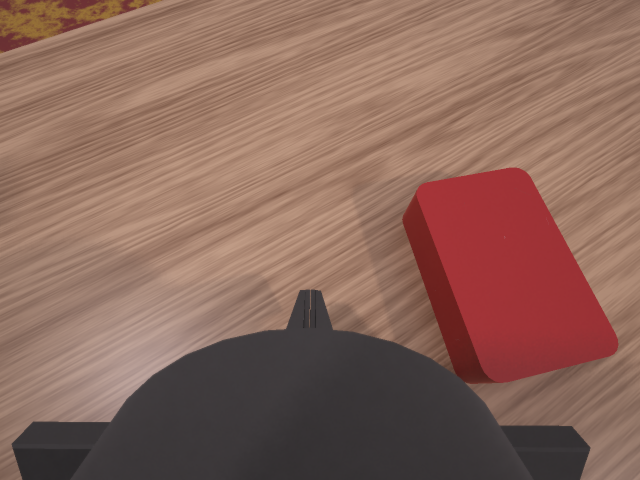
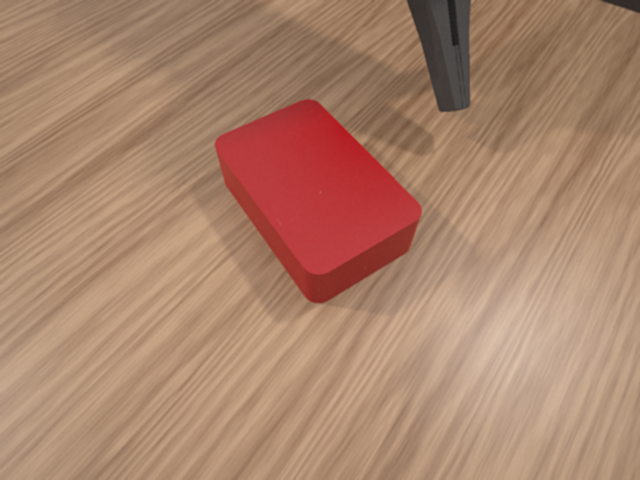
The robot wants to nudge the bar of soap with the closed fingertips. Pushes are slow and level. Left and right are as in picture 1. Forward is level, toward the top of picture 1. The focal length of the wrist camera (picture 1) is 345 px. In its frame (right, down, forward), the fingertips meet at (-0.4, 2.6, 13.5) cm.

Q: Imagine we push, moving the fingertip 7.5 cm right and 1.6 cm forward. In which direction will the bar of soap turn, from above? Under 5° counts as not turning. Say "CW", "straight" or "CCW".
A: straight
